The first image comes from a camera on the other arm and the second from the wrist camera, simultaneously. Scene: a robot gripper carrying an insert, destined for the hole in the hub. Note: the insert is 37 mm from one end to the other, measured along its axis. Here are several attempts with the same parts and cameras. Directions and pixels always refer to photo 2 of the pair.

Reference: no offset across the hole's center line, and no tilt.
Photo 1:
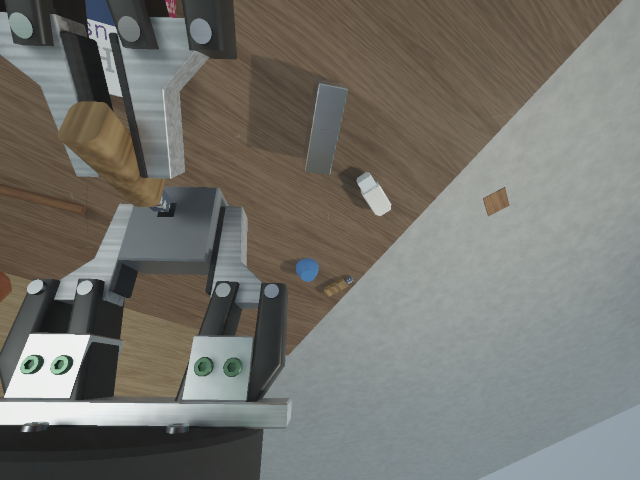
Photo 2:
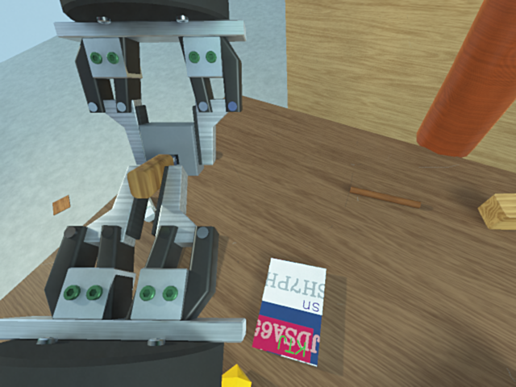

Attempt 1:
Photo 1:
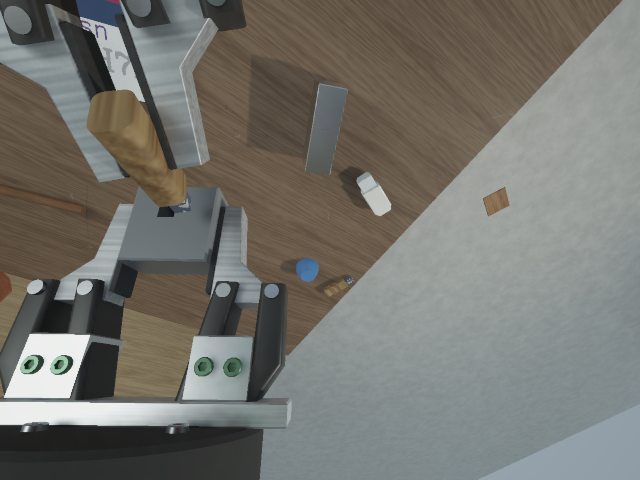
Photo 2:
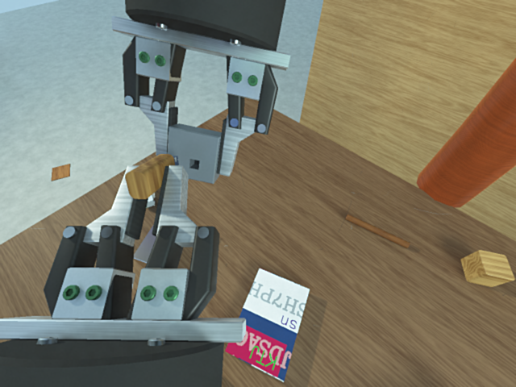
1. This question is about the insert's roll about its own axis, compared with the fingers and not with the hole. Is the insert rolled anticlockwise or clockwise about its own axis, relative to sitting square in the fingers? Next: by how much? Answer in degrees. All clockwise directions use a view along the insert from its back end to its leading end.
0 degrees
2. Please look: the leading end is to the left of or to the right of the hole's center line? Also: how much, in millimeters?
Left, 8.5 mm
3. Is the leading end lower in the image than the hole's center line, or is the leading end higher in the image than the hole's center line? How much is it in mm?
Higher, 4.2 mm
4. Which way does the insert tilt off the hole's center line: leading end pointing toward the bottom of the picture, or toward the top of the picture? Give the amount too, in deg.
Up, 2 degrees
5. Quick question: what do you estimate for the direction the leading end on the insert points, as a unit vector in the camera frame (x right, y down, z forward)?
[0.08, -0.41, 0.91]

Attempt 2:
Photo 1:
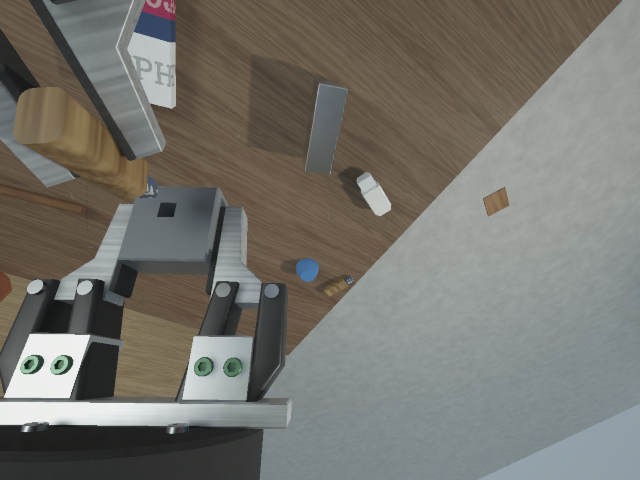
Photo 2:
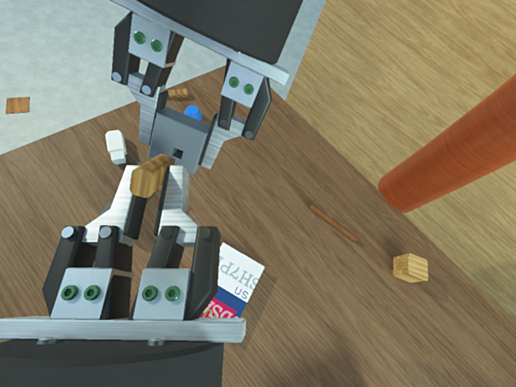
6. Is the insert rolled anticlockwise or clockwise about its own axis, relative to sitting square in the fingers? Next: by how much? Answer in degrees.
Clockwise, 18 degrees
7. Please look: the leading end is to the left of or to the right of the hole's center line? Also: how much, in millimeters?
Left, 0.1 mm
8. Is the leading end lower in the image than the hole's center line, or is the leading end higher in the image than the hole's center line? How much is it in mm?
Lower, 0.2 mm
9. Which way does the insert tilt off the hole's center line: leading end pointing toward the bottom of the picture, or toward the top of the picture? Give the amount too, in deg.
Down, 10 degrees
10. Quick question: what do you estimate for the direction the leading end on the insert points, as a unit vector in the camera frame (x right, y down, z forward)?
[-0.03, -0.36, 0.93]
